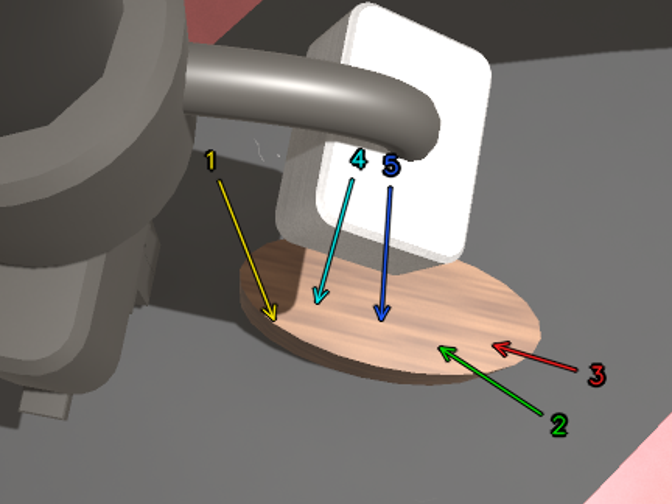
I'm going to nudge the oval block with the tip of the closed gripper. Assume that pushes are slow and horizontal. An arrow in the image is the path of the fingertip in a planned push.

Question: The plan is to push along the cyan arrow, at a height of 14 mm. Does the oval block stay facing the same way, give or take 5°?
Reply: No.
